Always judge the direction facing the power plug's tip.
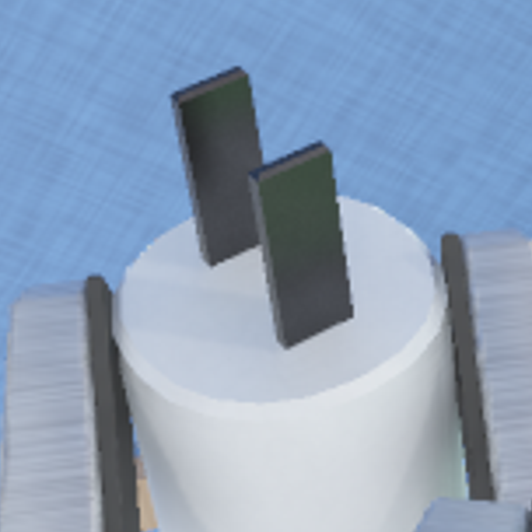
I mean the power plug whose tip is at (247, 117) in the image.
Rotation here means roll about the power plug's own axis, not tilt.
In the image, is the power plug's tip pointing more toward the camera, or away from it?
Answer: Toward
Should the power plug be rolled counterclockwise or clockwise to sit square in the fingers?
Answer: Clockwise
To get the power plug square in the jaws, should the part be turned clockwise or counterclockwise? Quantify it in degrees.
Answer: Clockwise, 27°
